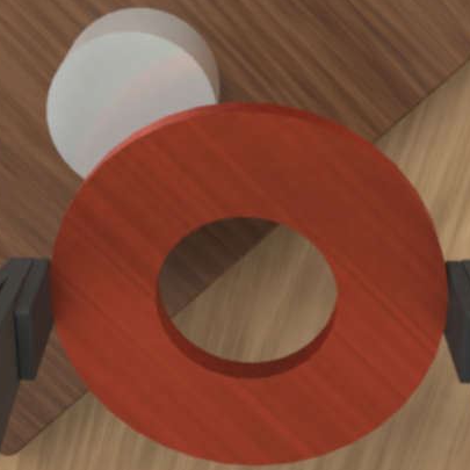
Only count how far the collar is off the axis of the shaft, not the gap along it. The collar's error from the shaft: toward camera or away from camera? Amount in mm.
Away from camera, 18.9 mm.
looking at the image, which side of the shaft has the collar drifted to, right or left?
right
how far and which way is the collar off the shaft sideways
19.5 mm right
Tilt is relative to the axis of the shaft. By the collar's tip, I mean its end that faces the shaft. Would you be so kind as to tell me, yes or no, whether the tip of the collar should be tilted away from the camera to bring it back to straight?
Yes
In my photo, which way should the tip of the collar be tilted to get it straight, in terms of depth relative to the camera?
Away from the camera
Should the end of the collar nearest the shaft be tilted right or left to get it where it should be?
left
